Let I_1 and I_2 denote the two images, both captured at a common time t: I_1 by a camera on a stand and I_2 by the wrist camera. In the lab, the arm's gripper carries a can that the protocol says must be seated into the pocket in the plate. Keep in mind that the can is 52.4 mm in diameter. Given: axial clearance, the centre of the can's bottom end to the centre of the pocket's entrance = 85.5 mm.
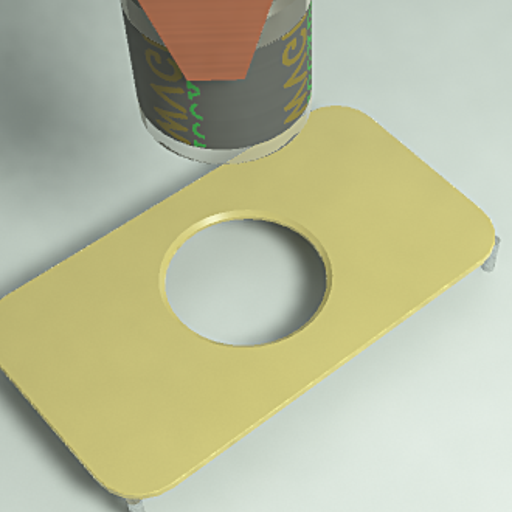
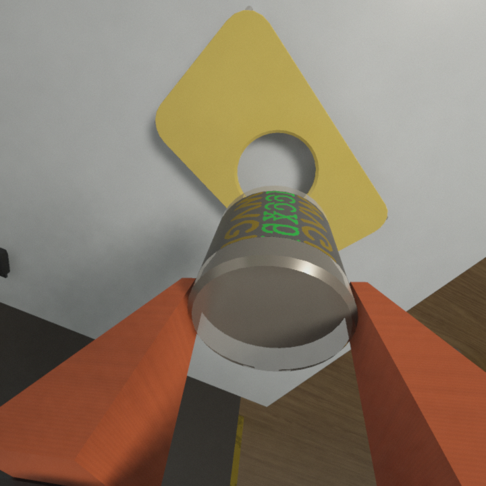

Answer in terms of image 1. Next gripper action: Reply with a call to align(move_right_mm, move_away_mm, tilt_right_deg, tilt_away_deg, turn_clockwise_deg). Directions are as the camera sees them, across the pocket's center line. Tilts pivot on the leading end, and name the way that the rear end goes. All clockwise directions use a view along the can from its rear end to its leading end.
align(2.0, -0.1, 0, 0, 0)
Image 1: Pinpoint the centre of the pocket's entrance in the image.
(245, 276)
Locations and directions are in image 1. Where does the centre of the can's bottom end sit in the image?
(226, 105)
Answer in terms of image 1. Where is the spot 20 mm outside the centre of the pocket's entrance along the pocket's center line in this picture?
(243, 241)
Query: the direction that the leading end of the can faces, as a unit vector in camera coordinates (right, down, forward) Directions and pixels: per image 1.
[-0.04, 0.53, 0.85]
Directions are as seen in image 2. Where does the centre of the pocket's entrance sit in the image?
(275, 175)
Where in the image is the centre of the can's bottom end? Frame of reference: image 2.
(272, 235)
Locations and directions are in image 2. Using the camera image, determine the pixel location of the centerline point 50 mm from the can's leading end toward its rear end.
(269, 317)
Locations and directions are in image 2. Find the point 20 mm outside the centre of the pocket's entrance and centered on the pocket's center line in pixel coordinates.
(275, 184)
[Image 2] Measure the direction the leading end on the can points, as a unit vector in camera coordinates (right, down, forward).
[0.12, -0.55, 0.83]
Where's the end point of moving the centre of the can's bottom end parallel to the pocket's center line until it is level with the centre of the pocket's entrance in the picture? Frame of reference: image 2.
(275, 177)
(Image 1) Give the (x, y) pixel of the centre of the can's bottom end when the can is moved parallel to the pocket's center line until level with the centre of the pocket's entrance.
(240, 276)
